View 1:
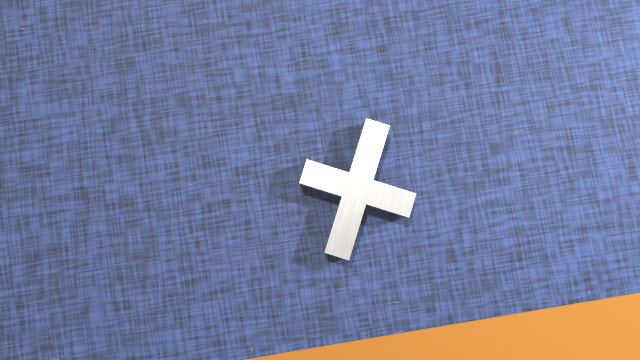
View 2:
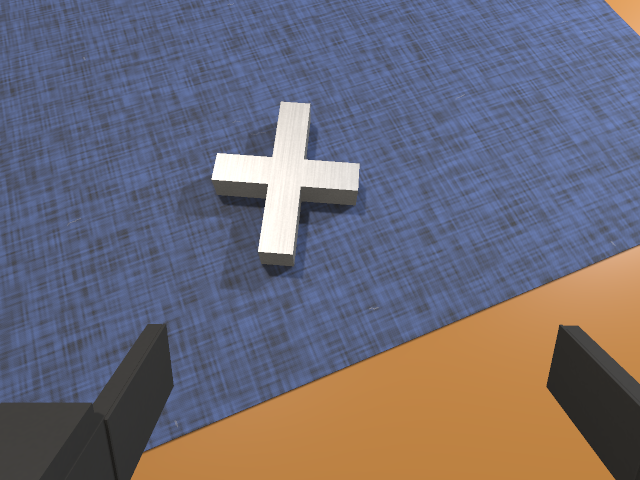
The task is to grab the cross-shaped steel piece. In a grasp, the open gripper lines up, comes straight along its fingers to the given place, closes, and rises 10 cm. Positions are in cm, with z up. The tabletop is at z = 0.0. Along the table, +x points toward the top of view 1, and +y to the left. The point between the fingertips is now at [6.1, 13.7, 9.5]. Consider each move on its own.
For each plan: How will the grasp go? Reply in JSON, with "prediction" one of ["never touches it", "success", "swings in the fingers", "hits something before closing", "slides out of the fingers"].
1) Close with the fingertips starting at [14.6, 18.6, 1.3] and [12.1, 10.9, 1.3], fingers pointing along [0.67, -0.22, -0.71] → {"prediction": "success"}
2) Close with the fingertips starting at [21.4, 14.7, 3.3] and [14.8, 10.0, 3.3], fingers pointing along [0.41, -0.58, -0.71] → {"prediction": "never touches it"}
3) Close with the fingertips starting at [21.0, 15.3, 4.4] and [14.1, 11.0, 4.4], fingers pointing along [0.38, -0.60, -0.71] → {"prediction": "never touches it"}
